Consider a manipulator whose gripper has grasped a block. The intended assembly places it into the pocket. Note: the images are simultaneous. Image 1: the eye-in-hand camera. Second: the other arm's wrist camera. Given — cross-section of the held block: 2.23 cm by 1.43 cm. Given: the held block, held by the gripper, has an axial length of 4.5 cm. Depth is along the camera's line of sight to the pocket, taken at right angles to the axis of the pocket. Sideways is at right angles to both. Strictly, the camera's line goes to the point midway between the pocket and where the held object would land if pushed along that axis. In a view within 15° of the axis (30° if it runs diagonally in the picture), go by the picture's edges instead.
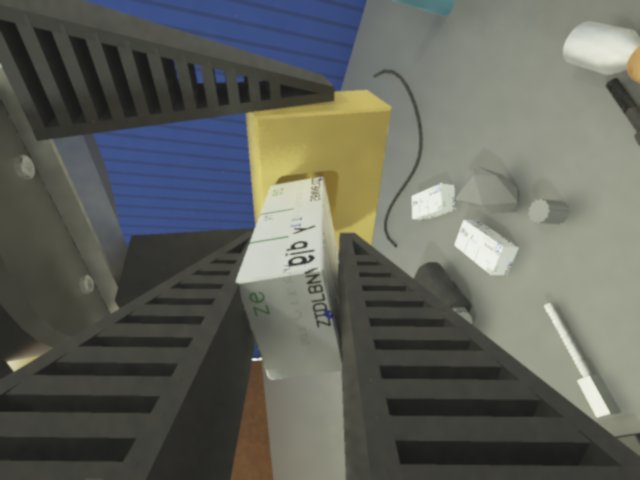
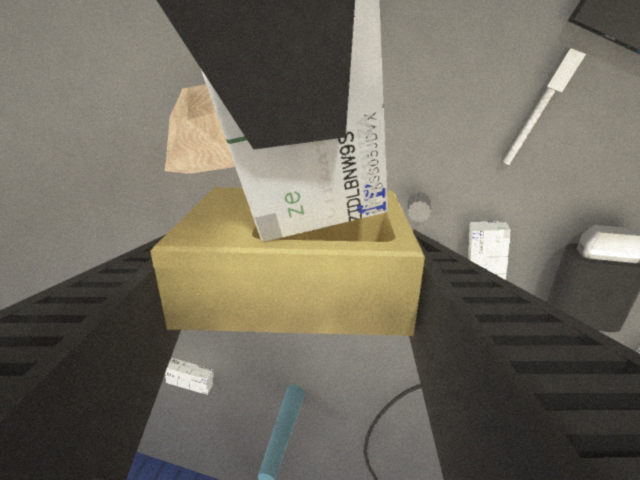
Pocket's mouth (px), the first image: (307, 214)
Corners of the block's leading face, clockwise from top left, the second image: (256, 196), (366, 171), (389, 213), (261, 243)
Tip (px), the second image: (318, 204)
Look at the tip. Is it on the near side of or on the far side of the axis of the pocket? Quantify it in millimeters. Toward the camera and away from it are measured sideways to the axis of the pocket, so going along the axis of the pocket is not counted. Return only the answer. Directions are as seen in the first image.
Near side, 1.7 mm
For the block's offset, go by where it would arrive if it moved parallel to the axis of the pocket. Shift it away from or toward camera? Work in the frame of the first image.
Away
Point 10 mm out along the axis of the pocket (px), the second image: (325, 170)
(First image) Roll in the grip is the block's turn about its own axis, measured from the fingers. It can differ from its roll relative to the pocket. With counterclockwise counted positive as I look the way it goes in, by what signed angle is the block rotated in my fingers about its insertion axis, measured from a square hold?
11°
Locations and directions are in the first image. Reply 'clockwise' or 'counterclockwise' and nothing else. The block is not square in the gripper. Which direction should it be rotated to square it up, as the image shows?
clockwise
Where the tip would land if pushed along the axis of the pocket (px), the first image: (301, 211)
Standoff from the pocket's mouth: 4.1 mm
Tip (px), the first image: (305, 219)
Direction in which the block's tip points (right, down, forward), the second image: [0.15, 0.72, 0.68]
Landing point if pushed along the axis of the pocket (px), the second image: (318, 225)
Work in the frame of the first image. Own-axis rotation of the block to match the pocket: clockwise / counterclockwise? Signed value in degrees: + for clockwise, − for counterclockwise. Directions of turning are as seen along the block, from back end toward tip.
11
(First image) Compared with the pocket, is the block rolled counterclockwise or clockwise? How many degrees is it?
Counterclockwise, 11°
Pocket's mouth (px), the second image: (324, 221)
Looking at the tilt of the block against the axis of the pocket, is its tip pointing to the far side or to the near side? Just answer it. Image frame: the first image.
Far side
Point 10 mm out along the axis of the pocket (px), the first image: (318, 233)
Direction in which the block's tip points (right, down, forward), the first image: [0.00, -0.48, 0.88]
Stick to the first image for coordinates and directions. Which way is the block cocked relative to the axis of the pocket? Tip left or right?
Right
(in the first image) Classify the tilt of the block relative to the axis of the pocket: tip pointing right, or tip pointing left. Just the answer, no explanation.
Right
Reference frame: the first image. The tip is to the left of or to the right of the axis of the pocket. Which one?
Left
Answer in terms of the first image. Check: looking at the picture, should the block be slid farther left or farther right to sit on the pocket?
Farther right
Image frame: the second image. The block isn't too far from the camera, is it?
No, it isn't.
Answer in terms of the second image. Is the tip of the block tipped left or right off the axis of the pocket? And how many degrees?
Right, 9°
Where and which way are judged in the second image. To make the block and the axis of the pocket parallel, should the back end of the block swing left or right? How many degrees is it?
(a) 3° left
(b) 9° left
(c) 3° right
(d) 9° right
d
